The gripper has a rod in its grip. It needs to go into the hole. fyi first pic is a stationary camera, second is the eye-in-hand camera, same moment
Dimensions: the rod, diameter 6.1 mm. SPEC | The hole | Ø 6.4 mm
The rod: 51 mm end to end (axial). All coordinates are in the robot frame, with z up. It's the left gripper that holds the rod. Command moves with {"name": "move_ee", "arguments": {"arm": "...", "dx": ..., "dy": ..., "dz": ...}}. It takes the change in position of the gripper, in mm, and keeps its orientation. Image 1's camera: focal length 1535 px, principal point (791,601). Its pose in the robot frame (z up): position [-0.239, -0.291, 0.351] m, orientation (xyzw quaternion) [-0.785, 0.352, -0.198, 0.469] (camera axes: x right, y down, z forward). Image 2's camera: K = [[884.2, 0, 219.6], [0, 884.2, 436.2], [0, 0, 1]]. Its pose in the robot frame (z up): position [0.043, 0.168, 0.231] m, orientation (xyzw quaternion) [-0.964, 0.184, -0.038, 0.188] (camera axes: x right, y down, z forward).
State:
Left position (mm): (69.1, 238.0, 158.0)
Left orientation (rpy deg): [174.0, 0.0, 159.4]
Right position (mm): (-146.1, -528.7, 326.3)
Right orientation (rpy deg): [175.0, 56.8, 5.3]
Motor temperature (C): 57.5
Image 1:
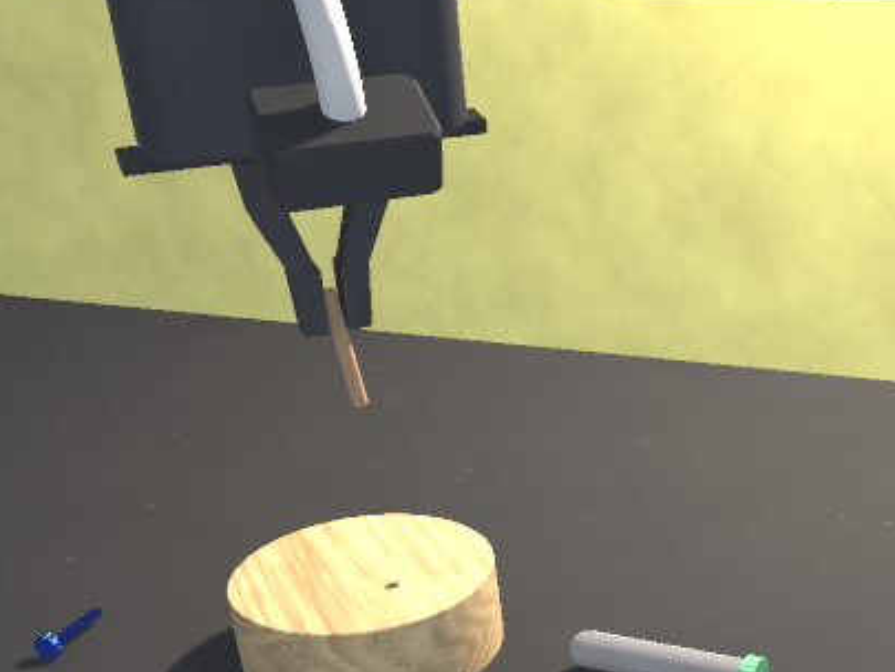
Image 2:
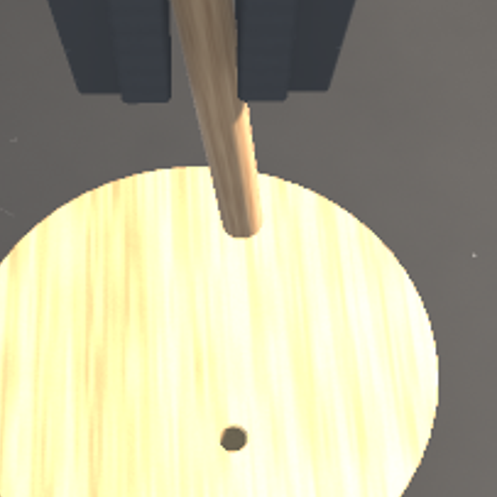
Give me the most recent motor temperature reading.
57.5 C

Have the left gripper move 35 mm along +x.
{"name": "move_ee", "arguments": {"arm": "left", "dx": 35.0, "dy": 0.0, "dz": 0.0}}

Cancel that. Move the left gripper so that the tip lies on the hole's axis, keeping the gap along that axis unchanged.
{"name": "move_ee", "arguments": {"arm": "left", "dx": 0.0, "dy": 0.0, "dz": 0.0}}
